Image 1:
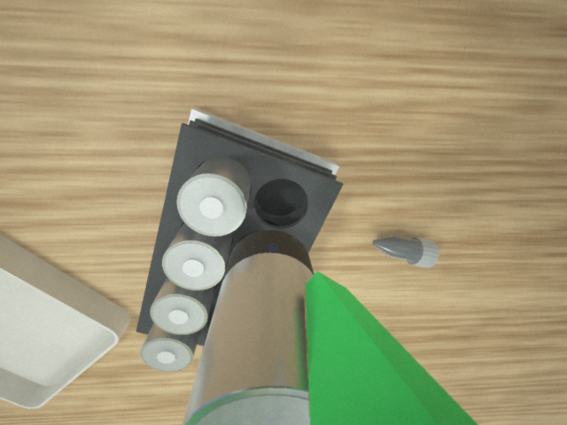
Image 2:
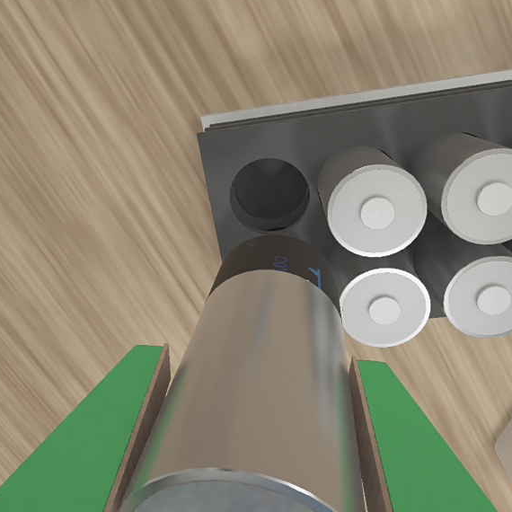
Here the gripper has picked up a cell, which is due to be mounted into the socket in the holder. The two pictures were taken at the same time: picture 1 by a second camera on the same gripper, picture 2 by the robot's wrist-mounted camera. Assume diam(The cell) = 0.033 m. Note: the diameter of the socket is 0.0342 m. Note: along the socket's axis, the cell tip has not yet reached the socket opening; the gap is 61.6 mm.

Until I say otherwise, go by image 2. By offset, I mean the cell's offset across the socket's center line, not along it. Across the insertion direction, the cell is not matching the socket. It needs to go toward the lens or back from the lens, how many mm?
Toward the lens, 6 mm.
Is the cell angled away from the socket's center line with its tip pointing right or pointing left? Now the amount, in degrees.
3° right
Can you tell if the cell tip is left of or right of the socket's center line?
Right
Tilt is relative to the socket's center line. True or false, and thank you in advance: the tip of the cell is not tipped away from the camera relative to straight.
True
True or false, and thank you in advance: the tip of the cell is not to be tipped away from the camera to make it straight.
False
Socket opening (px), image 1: [281, 205]
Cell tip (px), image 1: [269, 266]
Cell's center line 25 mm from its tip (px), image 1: [269, 310]
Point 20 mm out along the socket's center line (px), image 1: [282, 219]
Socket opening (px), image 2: [269, 197]
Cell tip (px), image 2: [276, 288]
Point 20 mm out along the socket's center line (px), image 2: [267, 213]
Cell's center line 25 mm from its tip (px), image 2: [267, 355]
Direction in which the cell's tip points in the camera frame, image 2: [0.12, -0.32, 0.94]
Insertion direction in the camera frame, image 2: [0.06, -0.28, 0.96]
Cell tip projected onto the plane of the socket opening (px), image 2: [278, 211]
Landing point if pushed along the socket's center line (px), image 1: [269, 205]
